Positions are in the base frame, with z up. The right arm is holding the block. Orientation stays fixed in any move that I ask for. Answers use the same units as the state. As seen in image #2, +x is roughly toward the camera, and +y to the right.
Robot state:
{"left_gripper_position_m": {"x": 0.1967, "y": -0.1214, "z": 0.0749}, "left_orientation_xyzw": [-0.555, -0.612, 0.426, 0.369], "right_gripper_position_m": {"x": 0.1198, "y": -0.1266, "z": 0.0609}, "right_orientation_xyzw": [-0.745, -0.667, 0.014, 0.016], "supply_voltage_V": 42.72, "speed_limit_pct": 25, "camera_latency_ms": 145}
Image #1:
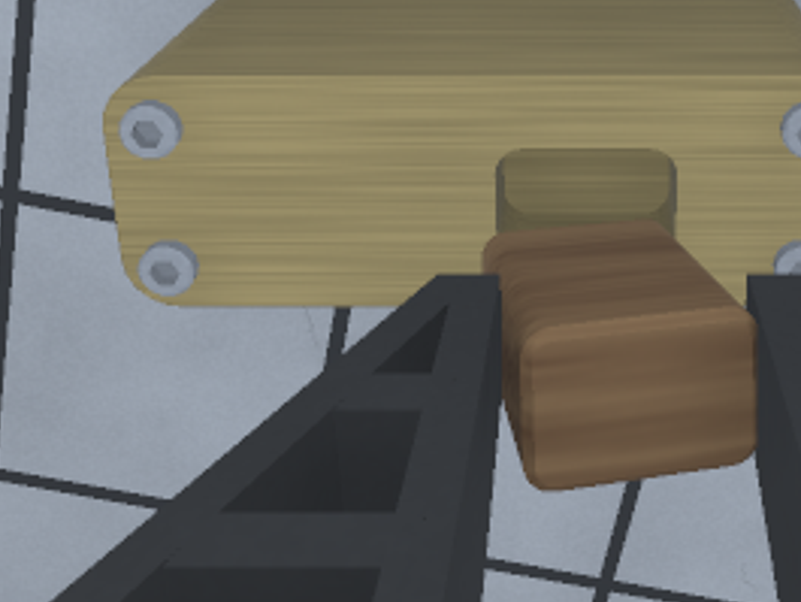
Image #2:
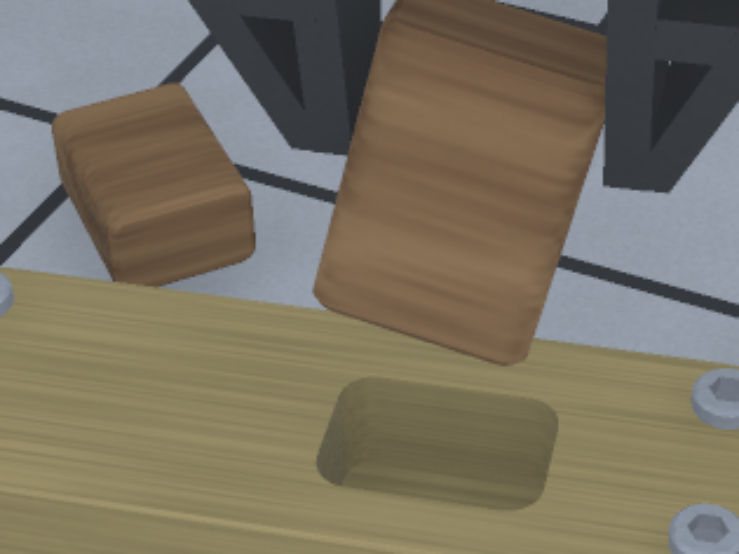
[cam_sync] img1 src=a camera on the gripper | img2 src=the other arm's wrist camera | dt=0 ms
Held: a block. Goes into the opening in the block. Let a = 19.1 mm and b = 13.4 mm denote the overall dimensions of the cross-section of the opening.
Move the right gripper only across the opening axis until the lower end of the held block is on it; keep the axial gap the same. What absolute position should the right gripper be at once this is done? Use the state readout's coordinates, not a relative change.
{"x": 0.1199, "y": -0.1258, "z": 0.0609}
